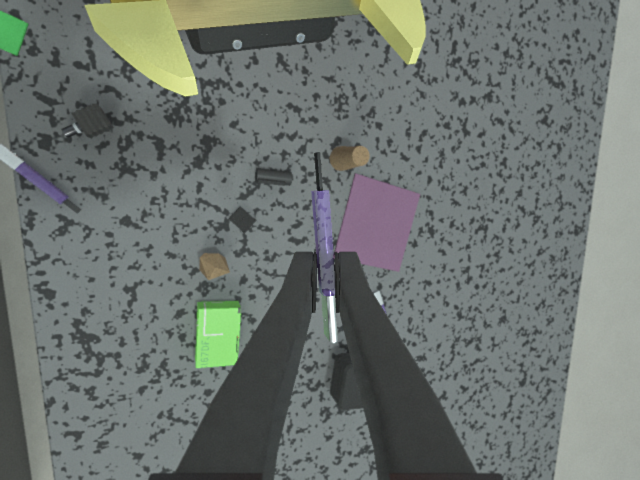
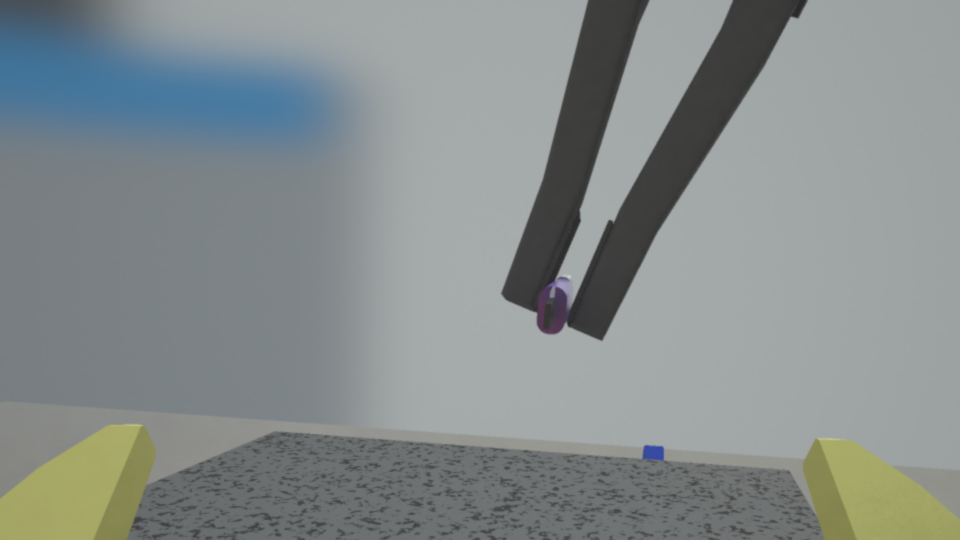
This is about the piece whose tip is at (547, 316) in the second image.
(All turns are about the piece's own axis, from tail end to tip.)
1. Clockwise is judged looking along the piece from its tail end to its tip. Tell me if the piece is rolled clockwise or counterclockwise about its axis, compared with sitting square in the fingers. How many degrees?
16 degrees clockwise
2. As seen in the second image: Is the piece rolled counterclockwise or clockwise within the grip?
counterclockwise
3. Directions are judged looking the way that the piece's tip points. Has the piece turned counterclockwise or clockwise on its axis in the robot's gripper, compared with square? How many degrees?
16 degrees clockwise
